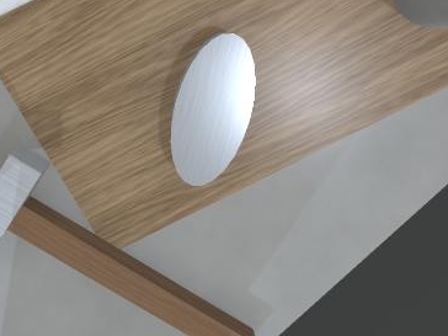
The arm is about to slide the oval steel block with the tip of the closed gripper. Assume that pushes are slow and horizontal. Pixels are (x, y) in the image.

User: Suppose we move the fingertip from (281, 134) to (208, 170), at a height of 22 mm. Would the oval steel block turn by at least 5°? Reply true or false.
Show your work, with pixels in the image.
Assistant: In the image, it goes mostly left.
The center of mass is at (210, 108).
The push's line passes below the center of mass.
Pushing left, below the center of mass, turns it clockwise.
Answer: true
